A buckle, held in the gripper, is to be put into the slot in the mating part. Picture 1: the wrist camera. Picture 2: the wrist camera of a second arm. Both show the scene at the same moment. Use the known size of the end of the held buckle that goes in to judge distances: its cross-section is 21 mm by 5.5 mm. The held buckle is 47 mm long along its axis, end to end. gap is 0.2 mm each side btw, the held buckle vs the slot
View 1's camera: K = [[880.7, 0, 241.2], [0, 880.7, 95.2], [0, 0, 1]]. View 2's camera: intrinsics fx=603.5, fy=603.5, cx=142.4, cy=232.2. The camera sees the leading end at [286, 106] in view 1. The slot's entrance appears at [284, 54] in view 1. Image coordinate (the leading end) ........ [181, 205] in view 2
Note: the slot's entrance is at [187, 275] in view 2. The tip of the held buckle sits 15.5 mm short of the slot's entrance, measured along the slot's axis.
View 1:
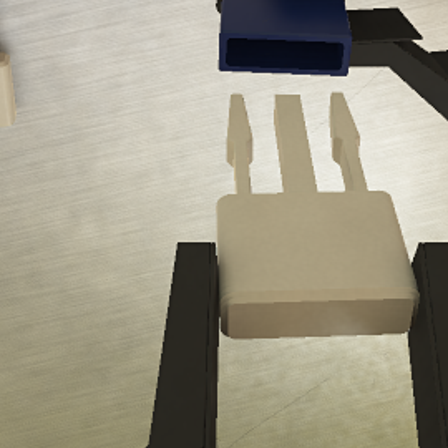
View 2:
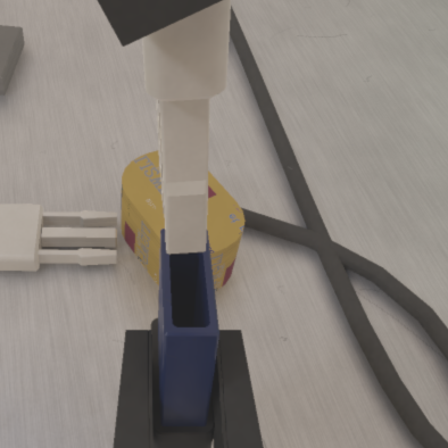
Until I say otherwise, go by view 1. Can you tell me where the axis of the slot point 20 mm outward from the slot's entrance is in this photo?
[288, 111]
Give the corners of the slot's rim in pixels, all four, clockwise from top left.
[226, 37], [344, 42], [341, 71], [225, 66]
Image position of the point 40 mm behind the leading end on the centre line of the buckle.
[313, 279]
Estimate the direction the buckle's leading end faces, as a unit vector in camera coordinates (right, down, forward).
[-0.05, -0.56, 0.83]
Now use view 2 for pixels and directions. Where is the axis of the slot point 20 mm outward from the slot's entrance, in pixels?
[194, 181]
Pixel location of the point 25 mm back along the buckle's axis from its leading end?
[178, 54]
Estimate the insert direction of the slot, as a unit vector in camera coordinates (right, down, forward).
[0.00, 0.73, 0.68]
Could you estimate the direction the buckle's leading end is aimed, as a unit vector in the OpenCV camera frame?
[0.06, 0.68, 0.73]
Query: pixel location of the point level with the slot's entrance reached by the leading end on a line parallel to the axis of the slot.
[177, 275]
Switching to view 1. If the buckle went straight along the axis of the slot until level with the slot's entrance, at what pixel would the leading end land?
[283, 63]
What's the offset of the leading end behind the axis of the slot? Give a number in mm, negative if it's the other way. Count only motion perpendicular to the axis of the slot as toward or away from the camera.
2
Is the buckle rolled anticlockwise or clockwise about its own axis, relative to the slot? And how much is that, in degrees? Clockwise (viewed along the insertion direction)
Anticlockwise, 2 degrees
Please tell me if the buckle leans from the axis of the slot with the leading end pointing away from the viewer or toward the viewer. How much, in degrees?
Toward, 4 degrees
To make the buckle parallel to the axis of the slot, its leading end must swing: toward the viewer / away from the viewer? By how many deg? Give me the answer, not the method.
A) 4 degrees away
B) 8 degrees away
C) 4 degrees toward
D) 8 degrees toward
A
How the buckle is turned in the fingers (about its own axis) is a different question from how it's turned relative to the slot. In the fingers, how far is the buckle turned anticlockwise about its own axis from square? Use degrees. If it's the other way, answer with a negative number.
-1
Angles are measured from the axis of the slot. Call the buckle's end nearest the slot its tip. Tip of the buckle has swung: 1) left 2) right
1
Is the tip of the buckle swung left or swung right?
It's swung left.
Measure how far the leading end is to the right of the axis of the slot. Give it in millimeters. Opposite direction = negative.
0
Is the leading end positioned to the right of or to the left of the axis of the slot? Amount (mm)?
0 mm
